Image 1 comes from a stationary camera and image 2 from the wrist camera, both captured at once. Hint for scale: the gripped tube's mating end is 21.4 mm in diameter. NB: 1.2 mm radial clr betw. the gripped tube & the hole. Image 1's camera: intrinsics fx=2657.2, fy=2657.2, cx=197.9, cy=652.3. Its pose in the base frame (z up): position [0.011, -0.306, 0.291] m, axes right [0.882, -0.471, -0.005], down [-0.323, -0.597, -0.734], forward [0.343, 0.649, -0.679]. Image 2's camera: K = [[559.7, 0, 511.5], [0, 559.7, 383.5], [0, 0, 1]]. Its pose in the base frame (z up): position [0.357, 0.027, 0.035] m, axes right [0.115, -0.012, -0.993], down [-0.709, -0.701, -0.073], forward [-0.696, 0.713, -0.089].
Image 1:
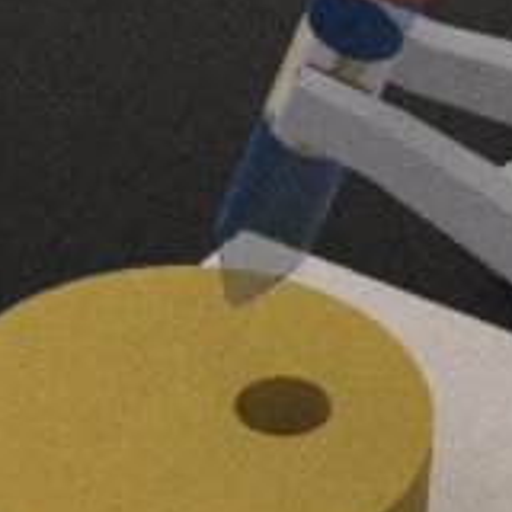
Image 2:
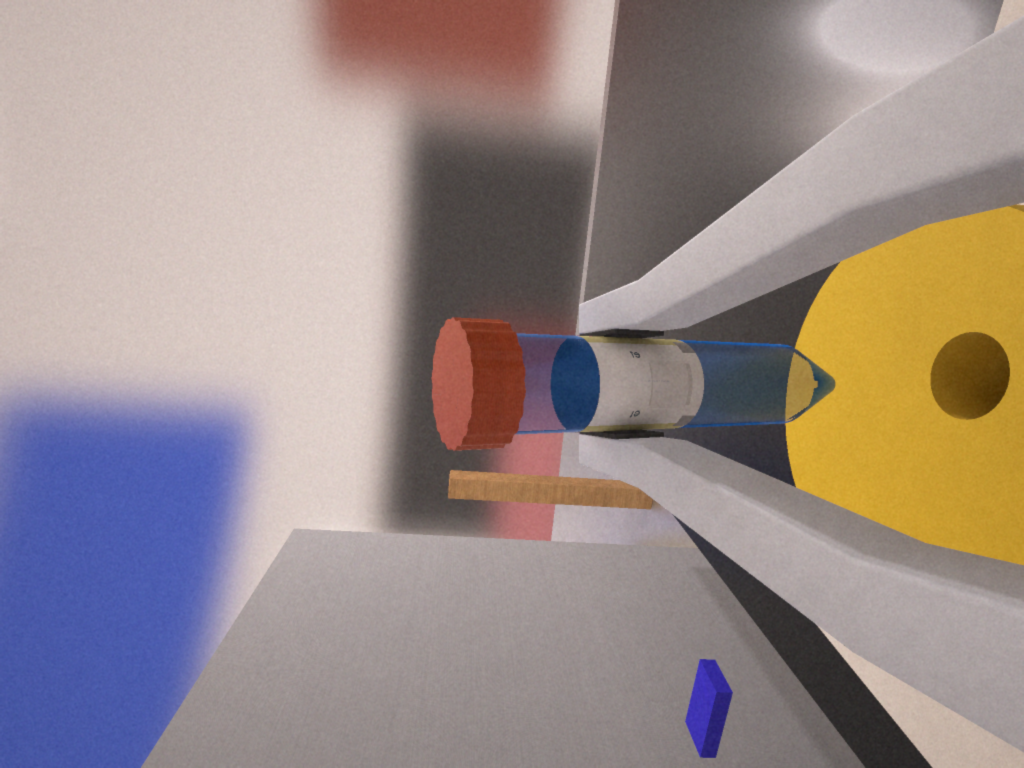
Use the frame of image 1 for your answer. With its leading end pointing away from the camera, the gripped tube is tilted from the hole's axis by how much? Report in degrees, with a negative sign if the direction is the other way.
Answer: 9

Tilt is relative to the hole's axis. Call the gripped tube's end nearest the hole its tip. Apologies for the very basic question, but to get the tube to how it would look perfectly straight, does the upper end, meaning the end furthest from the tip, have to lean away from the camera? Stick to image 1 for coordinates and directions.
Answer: Yes

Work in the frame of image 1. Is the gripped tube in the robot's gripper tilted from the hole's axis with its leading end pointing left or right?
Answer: left

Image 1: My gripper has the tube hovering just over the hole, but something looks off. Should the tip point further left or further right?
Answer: Further right.

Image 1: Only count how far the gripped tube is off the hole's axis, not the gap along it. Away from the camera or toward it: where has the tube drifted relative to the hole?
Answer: Toward it

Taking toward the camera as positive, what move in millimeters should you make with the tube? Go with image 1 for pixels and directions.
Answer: -1.5 mm

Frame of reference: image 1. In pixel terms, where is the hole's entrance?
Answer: [283, 406]

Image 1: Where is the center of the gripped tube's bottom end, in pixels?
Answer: [235, 298]

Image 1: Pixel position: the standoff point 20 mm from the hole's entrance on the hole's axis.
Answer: [284, 338]

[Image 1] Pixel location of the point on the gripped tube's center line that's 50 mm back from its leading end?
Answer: [304, 141]

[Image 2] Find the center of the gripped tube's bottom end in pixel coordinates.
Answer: [826, 384]

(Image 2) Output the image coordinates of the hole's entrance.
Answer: [967, 375]

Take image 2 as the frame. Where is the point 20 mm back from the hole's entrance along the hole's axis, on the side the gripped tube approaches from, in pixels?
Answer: [897, 370]

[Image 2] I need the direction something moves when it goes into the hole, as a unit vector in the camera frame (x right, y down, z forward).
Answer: [0.99, 0.07, 0.09]

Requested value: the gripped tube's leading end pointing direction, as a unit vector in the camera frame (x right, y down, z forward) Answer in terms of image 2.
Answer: [0.91, 0.00, 0.41]

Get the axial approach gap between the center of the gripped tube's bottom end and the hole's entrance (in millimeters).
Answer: 32.3 mm

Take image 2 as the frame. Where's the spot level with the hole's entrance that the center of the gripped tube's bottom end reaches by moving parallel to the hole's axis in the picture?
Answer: [932, 392]

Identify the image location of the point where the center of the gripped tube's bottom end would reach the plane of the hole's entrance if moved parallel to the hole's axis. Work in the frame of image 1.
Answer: [234, 409]
